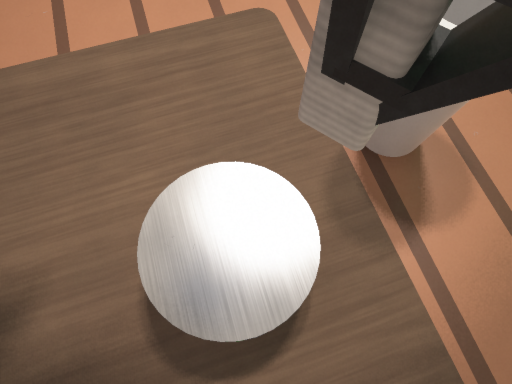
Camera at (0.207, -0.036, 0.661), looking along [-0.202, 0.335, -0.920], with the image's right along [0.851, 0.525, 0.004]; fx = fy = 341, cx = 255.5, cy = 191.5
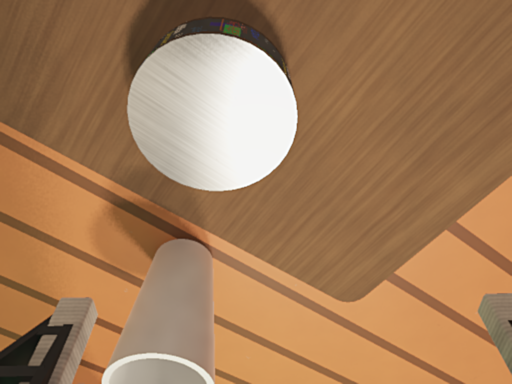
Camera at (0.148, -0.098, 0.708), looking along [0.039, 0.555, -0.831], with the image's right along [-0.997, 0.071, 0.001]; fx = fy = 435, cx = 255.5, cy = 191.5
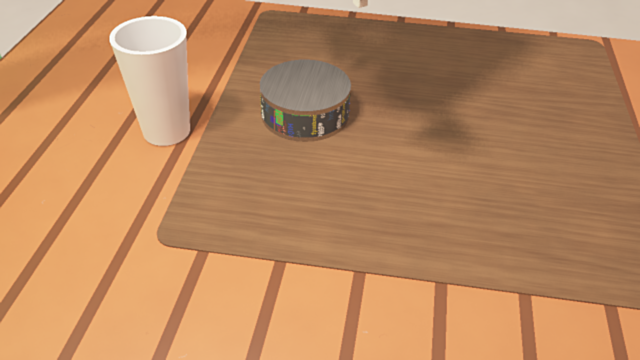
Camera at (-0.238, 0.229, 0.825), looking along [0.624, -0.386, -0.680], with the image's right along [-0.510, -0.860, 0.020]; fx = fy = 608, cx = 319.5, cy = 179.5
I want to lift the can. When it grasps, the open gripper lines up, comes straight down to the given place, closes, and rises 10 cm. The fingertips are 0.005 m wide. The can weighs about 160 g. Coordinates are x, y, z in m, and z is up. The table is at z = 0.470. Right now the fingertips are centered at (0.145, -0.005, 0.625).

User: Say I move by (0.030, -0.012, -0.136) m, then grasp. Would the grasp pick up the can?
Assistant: Yes.

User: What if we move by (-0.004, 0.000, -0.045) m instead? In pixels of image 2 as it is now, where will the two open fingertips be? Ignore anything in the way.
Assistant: (145, 208) and (437, 205)
